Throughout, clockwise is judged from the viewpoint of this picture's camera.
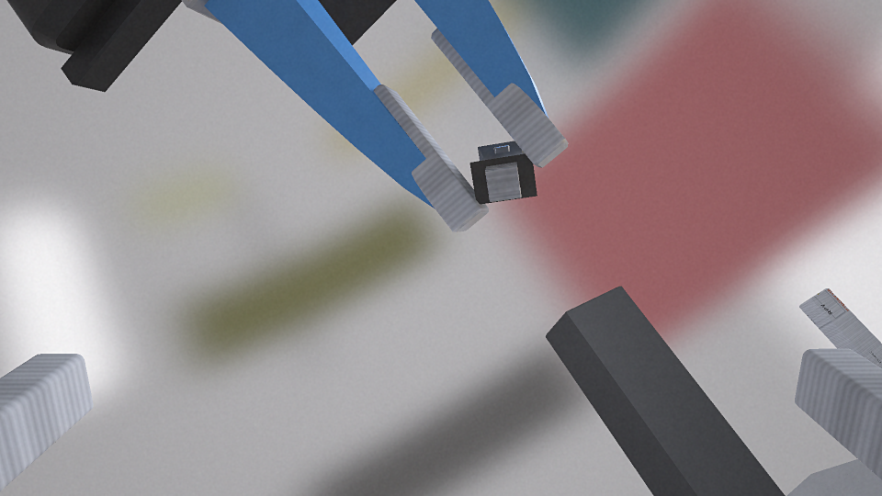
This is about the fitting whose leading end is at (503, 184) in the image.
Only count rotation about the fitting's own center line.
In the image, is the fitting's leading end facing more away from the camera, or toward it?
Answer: Toward
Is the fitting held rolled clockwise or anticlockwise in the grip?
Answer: Clockwise
